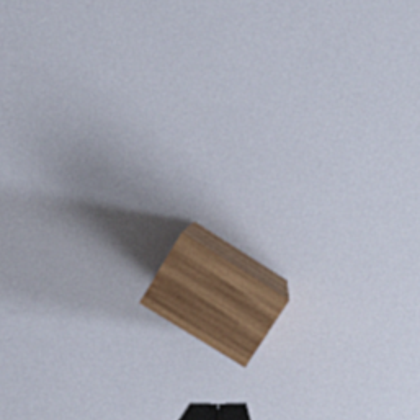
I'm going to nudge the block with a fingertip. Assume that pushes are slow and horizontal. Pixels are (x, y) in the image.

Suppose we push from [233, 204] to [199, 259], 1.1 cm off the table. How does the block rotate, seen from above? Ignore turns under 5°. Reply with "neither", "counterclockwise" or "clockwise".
counterclockwise

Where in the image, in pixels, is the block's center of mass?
[218, 290]

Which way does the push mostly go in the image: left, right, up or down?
down
